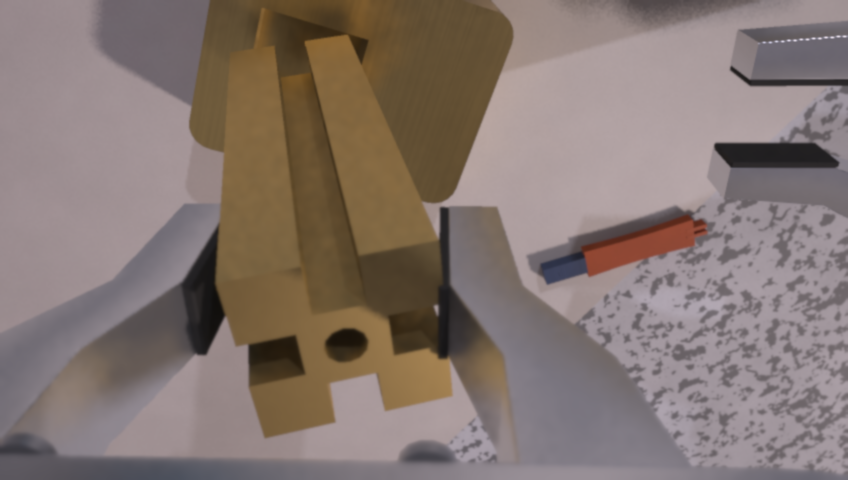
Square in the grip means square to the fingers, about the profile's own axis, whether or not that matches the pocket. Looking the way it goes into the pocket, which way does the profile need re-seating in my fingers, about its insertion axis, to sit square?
Clockwise

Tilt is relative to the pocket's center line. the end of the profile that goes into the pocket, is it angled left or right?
left

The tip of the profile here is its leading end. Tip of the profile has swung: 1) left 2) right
1

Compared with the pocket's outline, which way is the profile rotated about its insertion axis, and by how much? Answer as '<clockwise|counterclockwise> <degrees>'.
counterclockwise 24
